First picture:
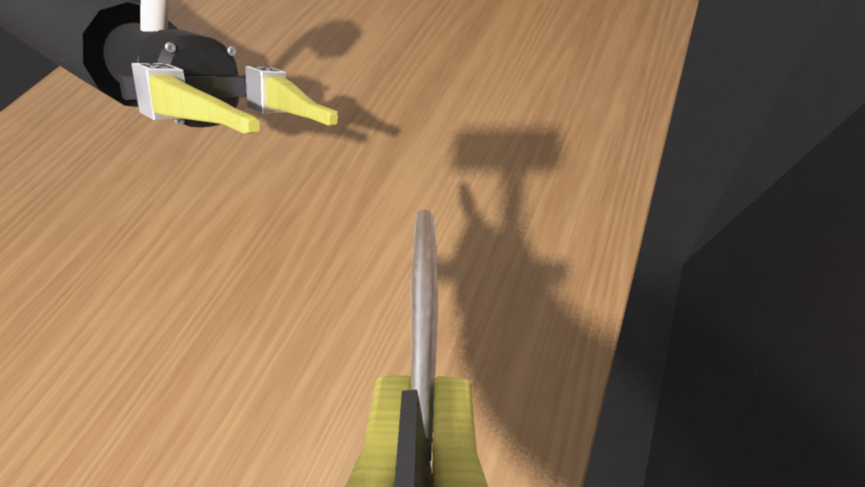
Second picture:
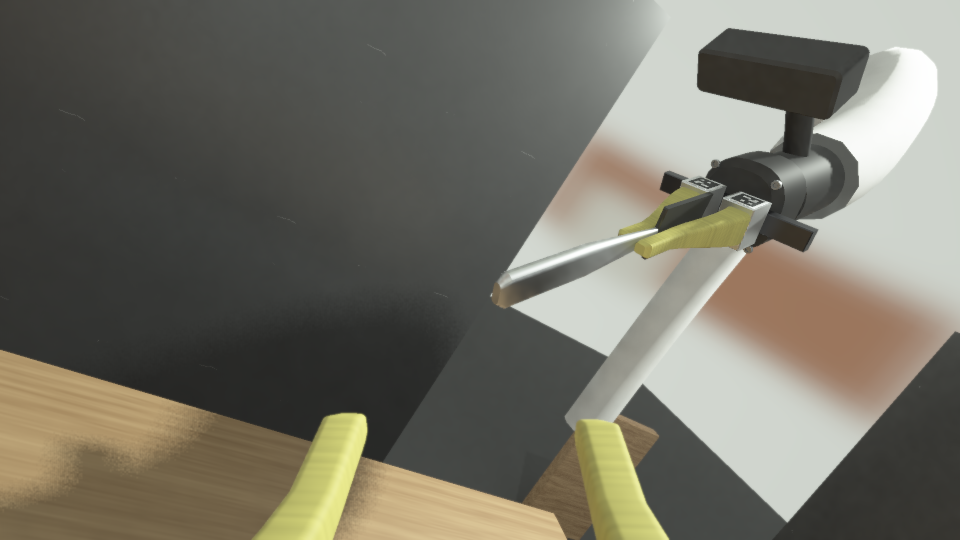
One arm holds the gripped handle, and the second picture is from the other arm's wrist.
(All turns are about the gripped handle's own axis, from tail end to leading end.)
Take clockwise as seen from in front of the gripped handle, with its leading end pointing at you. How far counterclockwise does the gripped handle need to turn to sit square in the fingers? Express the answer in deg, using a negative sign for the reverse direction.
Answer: 7
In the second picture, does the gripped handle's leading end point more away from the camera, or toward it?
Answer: Toward
